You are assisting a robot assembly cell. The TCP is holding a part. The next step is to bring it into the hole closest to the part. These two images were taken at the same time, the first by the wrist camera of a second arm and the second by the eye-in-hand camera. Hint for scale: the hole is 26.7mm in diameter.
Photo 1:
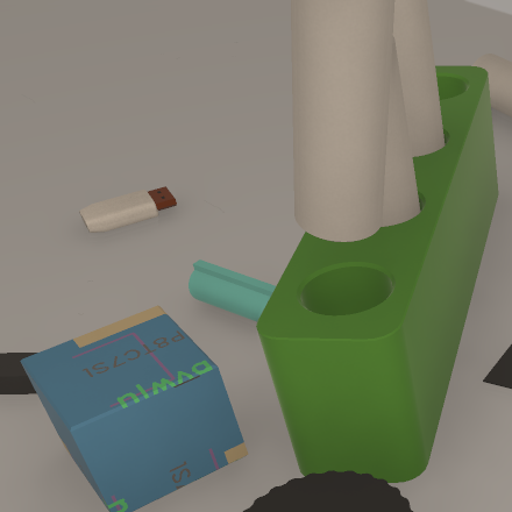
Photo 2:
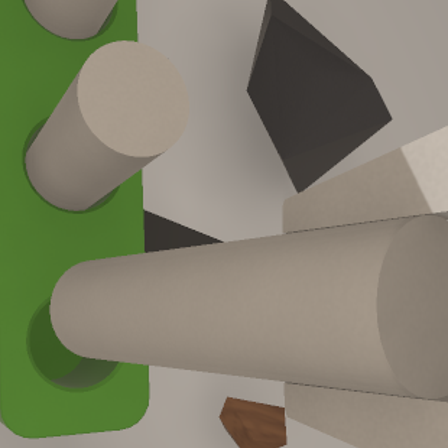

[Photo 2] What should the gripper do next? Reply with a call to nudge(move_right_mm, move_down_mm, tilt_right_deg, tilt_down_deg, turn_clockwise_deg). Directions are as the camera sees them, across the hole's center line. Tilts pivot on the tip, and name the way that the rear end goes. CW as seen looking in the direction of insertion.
nudge(0.9, 7.6, -13, -2, 0)
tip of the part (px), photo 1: (338, 219)
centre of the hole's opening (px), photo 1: (346, 287)
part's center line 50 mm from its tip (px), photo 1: (342, 49)
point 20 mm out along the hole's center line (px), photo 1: (332, 226)
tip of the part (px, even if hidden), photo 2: (93, 309)
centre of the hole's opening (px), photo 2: (79, 339)
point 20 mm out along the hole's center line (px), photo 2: (99, 339)
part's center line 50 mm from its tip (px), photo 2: (218, 308)
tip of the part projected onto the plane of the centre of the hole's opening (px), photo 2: (76, 312)
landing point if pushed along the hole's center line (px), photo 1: (350, 273)
